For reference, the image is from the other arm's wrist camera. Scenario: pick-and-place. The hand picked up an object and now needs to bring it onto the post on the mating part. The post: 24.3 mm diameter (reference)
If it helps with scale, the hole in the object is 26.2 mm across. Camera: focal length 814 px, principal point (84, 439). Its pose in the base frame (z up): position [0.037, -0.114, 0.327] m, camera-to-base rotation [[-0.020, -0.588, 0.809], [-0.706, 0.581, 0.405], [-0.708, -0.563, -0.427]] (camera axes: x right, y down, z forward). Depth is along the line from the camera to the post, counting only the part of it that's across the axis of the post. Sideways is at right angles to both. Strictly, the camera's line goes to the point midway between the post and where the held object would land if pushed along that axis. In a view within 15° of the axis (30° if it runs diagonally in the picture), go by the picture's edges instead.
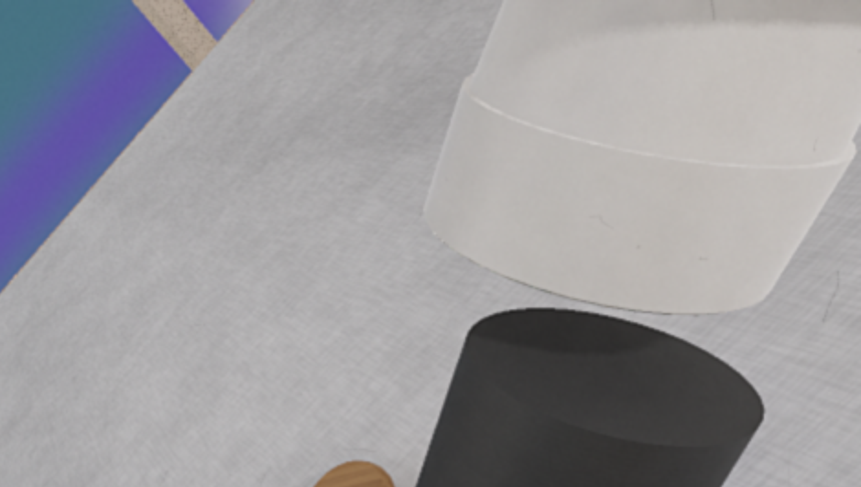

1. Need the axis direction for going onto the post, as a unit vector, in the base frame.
[0.00, 0.72, -0.69]
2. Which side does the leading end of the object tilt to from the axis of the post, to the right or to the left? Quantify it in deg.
2° left
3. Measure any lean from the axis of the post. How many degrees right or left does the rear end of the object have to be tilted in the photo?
2° left.
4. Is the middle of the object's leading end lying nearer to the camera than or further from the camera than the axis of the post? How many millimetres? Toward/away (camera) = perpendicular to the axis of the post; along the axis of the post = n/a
8.6 mm further
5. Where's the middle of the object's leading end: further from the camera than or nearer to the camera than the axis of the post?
further
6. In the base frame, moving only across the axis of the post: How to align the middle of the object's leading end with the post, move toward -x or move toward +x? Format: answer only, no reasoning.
-x
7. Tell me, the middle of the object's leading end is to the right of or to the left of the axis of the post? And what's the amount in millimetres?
5.8 mm left
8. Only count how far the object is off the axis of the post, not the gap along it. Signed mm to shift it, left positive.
-5.8 mm
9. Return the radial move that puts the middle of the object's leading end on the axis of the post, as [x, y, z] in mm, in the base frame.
[-10.4, 0.2, 0.3]
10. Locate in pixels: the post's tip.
(606, 368)
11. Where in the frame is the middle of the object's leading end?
(585, 240)
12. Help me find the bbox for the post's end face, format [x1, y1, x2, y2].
[465, 307, 764, 446]
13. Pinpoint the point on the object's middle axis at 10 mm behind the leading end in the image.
(632, 134)
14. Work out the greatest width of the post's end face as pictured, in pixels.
308
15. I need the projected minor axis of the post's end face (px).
116
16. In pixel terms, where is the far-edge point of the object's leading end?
(608, 196)
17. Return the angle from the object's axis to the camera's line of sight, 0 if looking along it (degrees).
71
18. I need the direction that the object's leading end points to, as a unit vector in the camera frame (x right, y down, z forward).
[-0.05, 0.79, 0.61]
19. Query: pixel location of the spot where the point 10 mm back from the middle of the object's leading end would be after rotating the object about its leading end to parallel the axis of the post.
(628, 133)
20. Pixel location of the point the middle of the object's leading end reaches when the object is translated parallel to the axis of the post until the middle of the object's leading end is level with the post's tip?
(554, 315)
